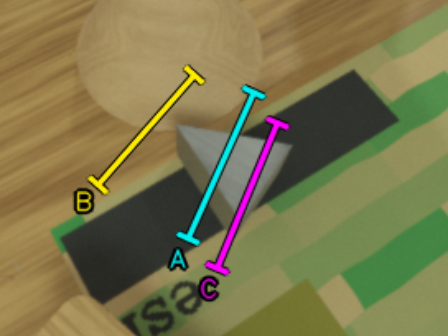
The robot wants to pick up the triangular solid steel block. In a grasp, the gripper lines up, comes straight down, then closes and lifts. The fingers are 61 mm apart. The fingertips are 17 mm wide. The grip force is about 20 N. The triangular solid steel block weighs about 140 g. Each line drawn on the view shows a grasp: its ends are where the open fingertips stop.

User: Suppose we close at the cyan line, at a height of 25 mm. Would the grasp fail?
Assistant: No
